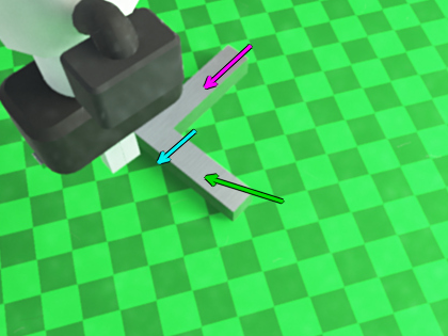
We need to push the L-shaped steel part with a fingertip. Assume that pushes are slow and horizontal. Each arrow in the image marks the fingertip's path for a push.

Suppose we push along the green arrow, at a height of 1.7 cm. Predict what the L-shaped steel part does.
It slides, and turns clockwise by about 20° (seen from above).
